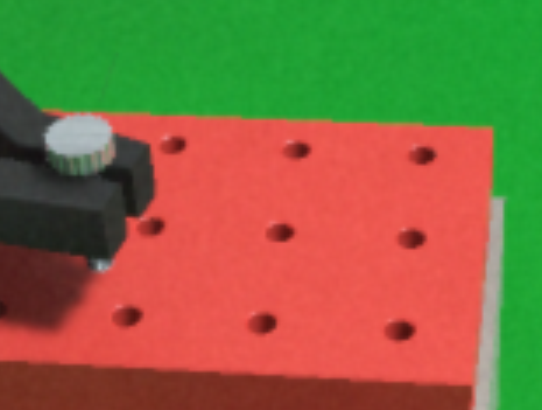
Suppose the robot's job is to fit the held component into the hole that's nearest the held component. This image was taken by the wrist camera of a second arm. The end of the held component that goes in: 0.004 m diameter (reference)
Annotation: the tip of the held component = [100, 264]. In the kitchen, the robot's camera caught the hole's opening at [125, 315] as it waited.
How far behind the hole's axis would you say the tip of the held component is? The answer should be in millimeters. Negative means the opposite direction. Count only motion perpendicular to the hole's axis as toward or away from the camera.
2.2
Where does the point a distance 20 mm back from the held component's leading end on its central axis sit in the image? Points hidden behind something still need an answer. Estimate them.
[82, 158]
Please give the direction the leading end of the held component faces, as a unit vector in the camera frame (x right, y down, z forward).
[0.05, 0.70, 0.71]
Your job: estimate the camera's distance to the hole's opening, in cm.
29.1 cm
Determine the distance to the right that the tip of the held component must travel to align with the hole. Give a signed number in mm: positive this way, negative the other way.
2.5
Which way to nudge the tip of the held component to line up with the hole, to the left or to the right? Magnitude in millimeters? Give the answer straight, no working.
right, 2.5 mm
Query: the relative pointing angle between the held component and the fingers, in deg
89.4°
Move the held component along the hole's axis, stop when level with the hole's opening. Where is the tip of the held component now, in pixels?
[107, 308]
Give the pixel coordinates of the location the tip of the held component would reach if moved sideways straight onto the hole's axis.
[118, 271]
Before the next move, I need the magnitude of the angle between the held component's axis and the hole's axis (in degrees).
0.3°
